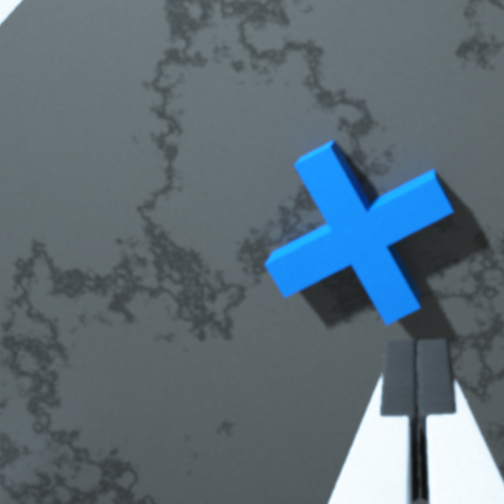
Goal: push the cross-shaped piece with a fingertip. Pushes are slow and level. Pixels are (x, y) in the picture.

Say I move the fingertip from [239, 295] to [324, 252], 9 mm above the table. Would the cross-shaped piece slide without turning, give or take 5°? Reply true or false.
true

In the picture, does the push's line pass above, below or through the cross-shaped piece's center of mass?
Through it

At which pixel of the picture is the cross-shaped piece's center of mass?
[360, 232]

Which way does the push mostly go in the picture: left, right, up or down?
right
